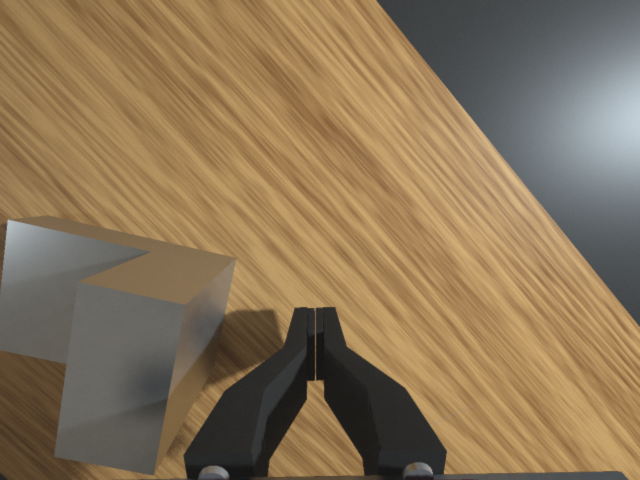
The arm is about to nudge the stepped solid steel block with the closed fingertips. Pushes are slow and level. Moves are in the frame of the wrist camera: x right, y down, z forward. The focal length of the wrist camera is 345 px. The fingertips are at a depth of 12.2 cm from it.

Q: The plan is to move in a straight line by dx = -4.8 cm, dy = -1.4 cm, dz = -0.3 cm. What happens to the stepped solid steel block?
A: It slides, and turns counterclockwise by about 10° (seen from above).

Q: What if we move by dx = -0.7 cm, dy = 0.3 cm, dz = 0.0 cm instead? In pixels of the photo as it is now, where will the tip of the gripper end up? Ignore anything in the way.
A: (296, 340)

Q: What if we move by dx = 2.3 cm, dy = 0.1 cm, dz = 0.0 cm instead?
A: (378, 332)

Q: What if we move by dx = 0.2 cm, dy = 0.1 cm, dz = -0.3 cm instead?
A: (319, 336)
